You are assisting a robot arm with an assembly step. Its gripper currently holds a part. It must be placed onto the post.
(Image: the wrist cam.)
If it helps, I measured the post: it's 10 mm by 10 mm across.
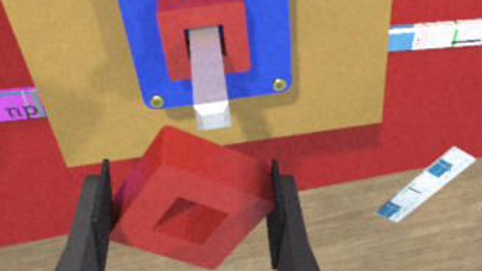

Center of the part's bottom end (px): (191,180)
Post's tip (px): (213,120)
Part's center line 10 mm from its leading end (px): (190,213)
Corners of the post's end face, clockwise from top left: (201,114), (222,111), (224,127), (204,130)
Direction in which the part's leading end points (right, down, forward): [-0.06, -0.58, 0.81]
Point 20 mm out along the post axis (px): (218,172)
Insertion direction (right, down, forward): [-0.12, -0.58, 0.81]
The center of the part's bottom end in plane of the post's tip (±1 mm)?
No
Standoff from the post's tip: 23.7 mm
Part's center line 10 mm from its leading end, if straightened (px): (192,213)
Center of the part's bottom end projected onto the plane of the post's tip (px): (188,117)
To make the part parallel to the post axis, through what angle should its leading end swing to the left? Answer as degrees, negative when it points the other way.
+3
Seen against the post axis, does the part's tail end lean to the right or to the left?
Left
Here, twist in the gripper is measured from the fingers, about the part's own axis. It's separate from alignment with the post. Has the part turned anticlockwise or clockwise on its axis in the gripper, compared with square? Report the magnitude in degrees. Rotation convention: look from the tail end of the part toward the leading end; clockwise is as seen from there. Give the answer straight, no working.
Clockwise, 28°
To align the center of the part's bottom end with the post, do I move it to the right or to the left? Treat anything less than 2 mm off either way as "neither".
Right
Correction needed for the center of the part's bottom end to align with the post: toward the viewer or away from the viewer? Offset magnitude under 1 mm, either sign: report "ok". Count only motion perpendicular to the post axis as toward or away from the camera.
Away
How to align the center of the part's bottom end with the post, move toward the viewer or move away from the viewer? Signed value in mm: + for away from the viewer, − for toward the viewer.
+2.2
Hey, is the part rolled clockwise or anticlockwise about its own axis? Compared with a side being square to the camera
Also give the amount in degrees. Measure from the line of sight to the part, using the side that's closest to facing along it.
Clockwise, 28°
